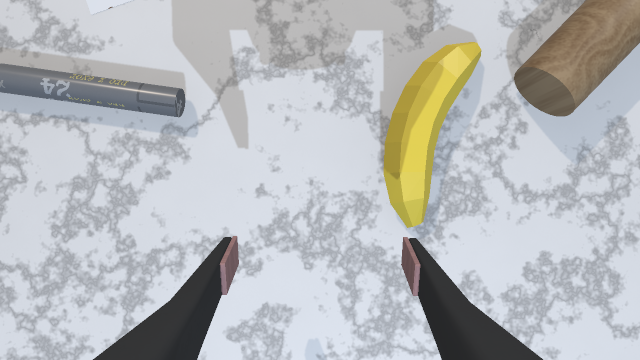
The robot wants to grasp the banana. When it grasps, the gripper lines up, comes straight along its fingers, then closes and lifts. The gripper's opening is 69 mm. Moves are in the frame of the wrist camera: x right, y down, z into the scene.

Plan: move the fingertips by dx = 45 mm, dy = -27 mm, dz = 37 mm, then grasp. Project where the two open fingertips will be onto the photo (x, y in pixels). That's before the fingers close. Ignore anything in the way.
[341, 185] and [476, 185]

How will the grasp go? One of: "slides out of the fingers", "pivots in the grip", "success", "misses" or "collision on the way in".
misses
